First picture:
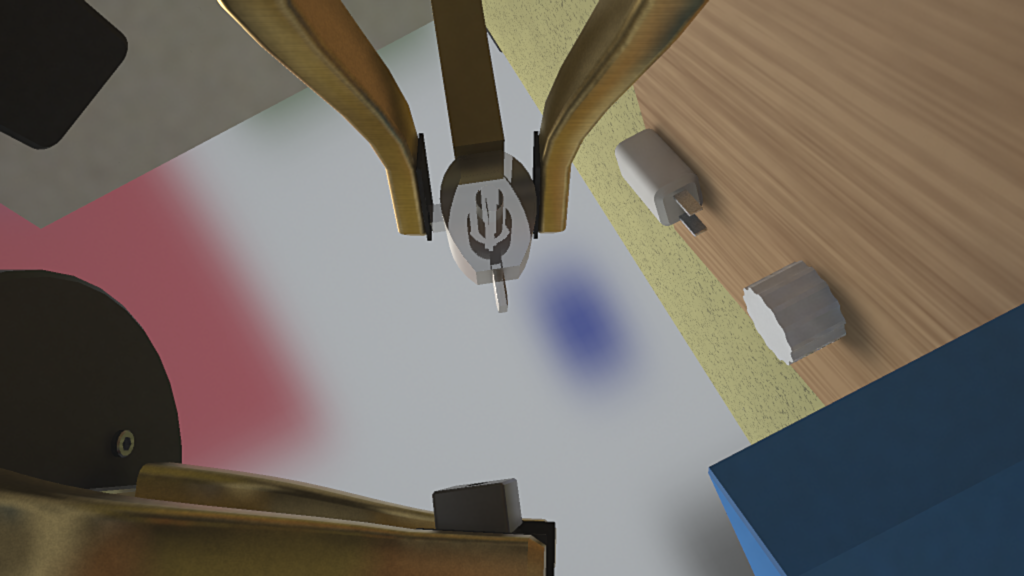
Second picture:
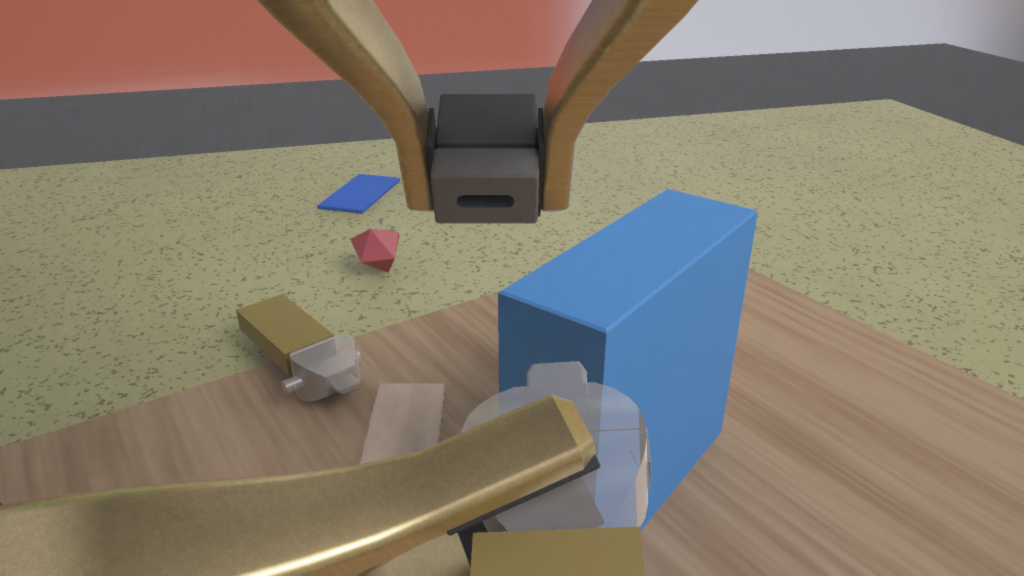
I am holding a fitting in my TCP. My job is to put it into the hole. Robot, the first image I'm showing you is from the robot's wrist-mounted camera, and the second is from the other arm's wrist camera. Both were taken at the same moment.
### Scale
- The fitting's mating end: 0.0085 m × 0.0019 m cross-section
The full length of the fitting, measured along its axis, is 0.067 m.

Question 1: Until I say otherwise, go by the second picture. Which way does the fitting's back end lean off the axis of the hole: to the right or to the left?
Left
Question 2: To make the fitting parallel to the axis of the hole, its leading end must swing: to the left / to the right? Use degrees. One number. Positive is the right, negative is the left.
-2
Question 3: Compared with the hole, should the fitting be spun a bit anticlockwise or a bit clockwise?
clockwise
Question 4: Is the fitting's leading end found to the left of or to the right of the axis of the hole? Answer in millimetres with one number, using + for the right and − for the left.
10.4
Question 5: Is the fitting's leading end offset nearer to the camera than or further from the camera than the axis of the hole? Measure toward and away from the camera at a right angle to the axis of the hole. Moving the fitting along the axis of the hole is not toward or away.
Further
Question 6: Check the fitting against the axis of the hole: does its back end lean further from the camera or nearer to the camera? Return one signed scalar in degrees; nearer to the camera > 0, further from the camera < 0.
1
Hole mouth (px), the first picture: (476, 484)
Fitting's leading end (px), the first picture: (503, 309)
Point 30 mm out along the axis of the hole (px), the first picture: (454, 291)
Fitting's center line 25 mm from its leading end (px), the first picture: (481, 172)
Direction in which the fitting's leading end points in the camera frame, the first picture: [0.16, 0.97, -0.20]
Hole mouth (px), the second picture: (485, 201)
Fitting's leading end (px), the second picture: (556, 366)
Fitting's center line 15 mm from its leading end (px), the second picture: (557, 459)
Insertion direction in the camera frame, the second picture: [0.00, -0.74, 0.67]
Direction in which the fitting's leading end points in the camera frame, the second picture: [0.03, -0.72, 0.69]
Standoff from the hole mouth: 28.0 mm
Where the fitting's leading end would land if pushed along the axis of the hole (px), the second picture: (549, 230)
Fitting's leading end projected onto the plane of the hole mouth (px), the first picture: (525, 476)
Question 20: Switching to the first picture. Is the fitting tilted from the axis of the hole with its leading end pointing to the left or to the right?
Right
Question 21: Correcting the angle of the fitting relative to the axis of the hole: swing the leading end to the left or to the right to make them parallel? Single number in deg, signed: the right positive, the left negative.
-2
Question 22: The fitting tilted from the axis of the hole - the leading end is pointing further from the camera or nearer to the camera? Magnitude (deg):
1 degree further
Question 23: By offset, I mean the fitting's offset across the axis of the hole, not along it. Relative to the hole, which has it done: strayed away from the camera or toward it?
away
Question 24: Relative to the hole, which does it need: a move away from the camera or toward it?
toward
